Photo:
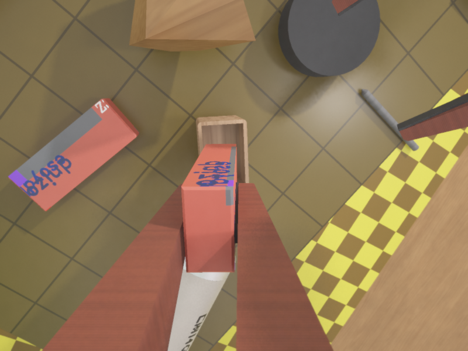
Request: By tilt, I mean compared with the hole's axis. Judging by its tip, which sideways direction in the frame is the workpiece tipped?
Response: Right

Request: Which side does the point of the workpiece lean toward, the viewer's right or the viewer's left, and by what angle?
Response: The viewer's right, 9.4°

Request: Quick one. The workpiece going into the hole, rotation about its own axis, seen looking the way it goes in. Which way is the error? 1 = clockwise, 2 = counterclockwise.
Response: 1

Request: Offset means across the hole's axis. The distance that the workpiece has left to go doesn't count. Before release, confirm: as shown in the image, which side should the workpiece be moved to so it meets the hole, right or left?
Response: Right

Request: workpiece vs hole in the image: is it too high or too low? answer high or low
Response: low

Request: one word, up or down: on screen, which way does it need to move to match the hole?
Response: up

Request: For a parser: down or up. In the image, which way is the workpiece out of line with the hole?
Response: down
